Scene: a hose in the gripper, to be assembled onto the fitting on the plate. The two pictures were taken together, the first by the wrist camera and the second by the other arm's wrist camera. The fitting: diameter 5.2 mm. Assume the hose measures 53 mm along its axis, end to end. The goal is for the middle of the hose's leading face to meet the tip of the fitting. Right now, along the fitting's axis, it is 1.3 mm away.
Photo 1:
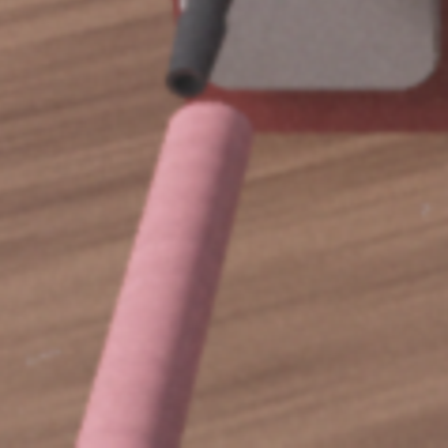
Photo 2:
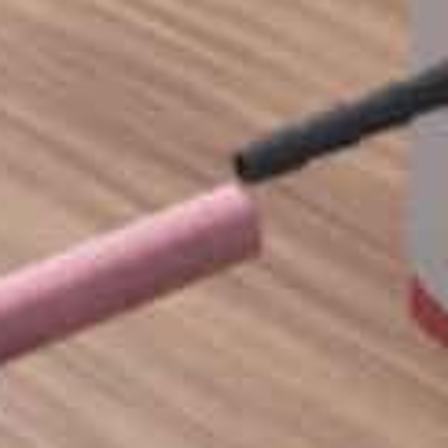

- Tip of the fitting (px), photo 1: x=186, y=83
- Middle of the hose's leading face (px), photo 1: x=212, y=131
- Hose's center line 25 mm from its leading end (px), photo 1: x=144, y=387
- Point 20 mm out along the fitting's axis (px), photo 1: x=130, y=277
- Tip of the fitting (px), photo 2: x=241, y=168
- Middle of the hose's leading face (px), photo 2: x=244, y=220
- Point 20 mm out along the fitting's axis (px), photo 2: x=80, y=235
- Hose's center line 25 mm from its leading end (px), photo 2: x=43, y=305
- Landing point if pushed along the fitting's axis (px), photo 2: x=254, y=216
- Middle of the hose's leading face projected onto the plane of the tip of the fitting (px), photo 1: x=215, y=120
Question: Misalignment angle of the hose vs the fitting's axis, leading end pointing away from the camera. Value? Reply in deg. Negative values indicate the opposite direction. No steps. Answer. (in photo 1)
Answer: -0.1
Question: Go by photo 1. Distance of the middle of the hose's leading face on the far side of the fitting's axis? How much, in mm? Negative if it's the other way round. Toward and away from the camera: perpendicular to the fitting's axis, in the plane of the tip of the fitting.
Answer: 4.1
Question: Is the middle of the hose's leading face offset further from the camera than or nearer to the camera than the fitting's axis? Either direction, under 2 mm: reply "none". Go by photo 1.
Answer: Further
